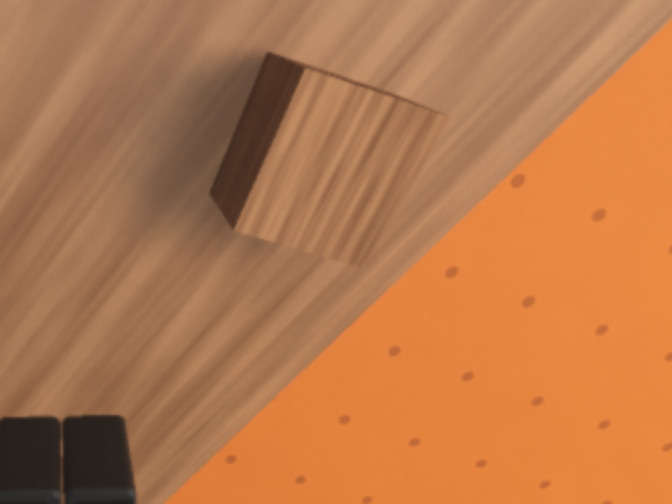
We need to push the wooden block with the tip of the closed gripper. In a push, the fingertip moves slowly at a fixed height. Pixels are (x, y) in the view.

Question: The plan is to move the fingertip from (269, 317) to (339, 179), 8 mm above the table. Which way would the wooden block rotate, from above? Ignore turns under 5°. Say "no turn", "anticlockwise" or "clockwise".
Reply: anticlockwise

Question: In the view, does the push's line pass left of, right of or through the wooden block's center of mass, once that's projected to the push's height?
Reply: Right of it

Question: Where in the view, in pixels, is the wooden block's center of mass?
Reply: (315, 159)
